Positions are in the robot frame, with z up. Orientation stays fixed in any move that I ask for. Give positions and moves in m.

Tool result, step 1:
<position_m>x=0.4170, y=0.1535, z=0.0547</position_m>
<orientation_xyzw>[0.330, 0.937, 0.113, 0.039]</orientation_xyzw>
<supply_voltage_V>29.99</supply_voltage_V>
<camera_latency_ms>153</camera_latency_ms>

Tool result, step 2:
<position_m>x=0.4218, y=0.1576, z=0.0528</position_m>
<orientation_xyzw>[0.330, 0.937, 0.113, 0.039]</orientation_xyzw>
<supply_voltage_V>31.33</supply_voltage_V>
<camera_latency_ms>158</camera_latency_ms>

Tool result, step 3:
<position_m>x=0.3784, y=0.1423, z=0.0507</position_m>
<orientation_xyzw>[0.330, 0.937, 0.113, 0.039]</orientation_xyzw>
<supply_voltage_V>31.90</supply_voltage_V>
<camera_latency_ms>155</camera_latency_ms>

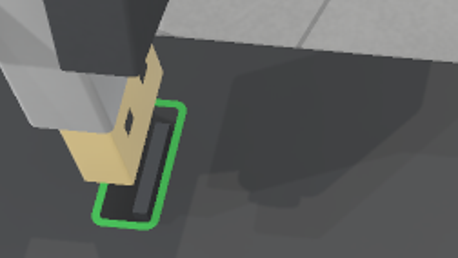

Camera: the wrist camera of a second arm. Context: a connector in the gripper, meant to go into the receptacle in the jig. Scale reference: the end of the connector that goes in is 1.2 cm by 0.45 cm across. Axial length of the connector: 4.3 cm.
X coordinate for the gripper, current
0.3784 m
